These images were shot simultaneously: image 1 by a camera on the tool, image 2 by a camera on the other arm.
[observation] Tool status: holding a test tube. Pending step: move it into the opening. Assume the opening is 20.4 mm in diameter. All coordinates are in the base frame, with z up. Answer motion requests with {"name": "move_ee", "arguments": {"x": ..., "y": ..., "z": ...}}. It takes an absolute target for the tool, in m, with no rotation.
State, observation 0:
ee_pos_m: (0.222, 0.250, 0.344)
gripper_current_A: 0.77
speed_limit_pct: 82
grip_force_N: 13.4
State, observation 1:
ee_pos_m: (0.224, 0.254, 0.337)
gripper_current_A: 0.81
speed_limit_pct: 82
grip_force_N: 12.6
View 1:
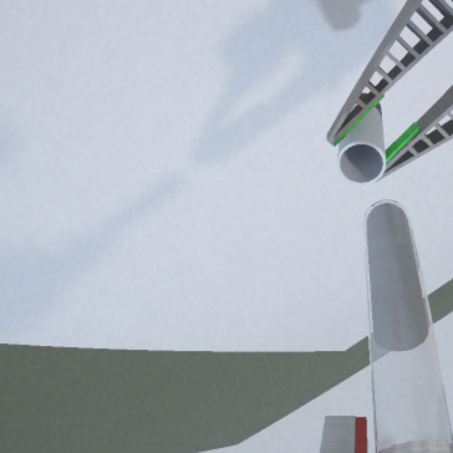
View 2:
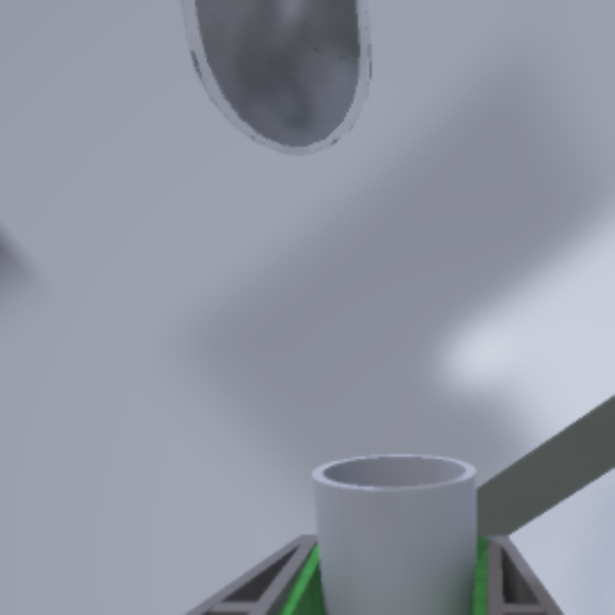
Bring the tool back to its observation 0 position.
{"name": "move_ee", "arguments": {"x": 0.222, "y": 0.250, "z": 0.344}}
